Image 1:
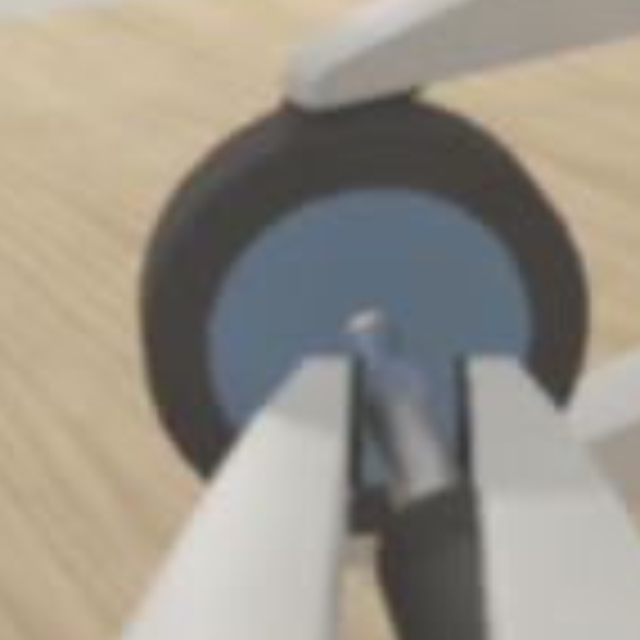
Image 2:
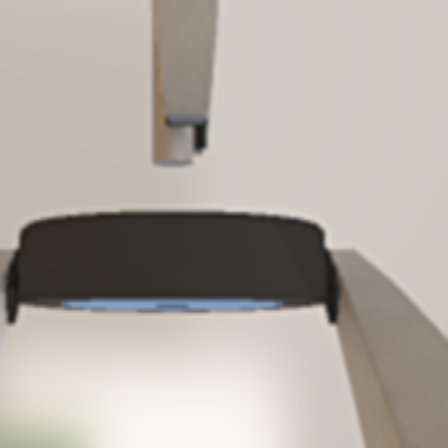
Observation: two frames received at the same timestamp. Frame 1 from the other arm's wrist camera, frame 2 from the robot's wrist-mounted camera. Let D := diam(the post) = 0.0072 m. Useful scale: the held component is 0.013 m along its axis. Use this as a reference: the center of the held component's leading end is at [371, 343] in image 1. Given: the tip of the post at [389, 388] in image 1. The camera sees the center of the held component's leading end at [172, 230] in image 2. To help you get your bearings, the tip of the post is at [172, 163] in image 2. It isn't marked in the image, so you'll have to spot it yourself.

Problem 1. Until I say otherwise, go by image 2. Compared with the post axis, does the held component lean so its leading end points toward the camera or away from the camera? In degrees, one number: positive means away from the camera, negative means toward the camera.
0
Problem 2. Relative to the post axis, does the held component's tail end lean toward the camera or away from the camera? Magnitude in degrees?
0°
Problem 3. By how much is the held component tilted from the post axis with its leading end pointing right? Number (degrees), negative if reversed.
0
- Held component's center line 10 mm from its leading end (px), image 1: [358, 308]
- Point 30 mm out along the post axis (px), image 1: [347, 281]
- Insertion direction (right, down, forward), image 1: [0.18, 0.28, -0.94]
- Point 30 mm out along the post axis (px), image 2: [172, 336]
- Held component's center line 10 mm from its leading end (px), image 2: [172, 288]
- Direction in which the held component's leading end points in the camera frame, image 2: [0.01, -0.96, 0.27]
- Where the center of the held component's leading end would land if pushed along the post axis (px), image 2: [172, 163]
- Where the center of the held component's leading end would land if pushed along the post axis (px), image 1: [389, 389]
